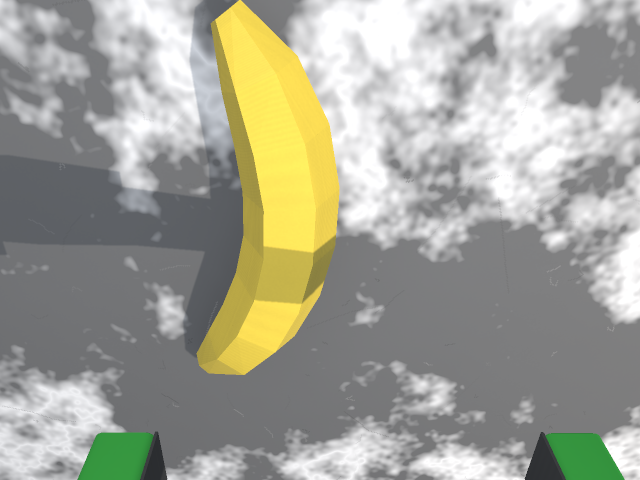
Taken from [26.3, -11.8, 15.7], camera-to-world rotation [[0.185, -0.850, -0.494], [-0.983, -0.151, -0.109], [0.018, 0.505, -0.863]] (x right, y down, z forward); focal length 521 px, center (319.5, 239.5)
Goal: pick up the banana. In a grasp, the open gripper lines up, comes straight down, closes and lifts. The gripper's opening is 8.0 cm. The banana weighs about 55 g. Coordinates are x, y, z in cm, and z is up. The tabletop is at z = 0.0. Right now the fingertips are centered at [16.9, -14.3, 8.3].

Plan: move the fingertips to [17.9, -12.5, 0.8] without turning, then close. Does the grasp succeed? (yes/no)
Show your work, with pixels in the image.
Open fingertips: [163, 230] and [408, 233]
Their height above the table: 0.8 cm
Way in: clear.
The fingers overlap it by 1.7 cm from their tips.
Width at the pads: 3.1 cm
Once gripped, the pads press on it about 5° from head-on.
Weight: about 55 g
Center of mass: [271, 236], 0.6 cm horizontally from the middle of where it's gripped
The pads can hold that.
Answer: yes

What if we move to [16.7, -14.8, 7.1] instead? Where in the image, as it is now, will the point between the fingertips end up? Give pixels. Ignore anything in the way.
[364, 416]

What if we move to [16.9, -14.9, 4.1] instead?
[360, 330]

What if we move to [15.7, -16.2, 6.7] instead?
[407, 438]

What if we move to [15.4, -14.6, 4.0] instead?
[337, 366]

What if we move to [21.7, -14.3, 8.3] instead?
[410, 271]
